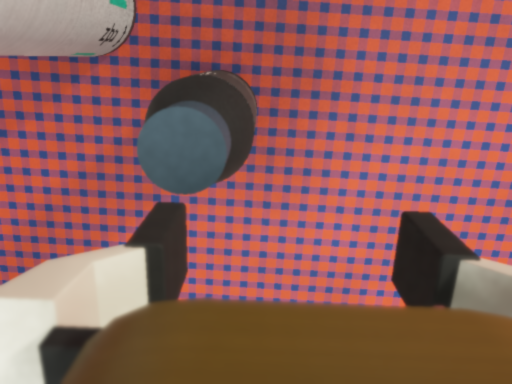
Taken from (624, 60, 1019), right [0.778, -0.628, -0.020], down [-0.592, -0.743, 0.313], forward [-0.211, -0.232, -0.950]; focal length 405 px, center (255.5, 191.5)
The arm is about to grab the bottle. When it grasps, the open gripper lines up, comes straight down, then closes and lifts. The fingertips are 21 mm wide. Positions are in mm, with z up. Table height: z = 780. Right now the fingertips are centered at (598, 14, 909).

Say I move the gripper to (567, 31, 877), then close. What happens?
The fingers miss it, and close on air.

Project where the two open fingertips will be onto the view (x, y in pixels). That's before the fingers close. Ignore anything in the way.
(111, 219) and (274, 225)
